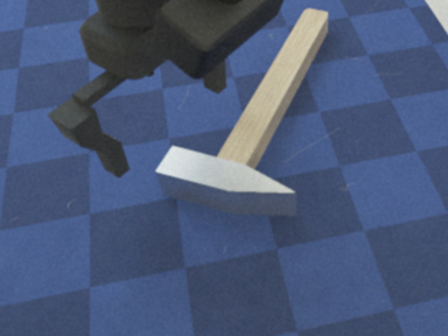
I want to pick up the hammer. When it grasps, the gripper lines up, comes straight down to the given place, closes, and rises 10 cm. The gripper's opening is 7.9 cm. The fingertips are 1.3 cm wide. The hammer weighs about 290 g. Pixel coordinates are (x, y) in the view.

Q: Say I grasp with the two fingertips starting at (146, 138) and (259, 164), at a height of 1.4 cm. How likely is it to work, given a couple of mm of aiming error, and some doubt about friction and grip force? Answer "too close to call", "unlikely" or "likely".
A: too close to call
